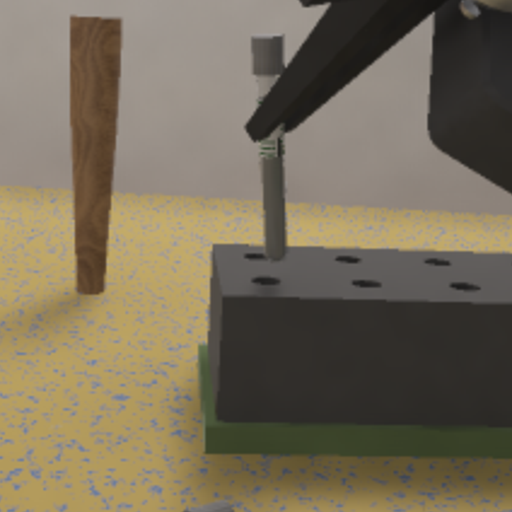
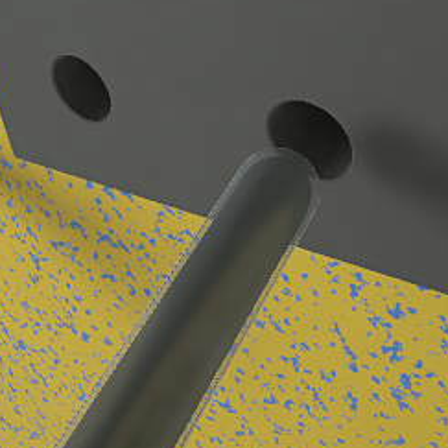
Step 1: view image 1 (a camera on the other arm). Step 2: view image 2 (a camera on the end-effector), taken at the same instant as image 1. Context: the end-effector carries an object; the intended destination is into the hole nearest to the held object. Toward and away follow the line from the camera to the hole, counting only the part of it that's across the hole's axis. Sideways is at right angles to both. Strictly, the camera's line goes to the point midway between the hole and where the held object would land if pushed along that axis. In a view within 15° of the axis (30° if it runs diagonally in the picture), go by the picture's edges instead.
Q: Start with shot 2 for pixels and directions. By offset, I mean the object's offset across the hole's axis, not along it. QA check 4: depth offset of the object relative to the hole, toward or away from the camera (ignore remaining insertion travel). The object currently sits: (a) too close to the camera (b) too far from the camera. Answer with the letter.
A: a
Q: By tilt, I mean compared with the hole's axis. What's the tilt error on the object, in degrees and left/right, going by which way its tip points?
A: 8° left
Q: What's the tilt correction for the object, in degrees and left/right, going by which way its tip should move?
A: 8° right
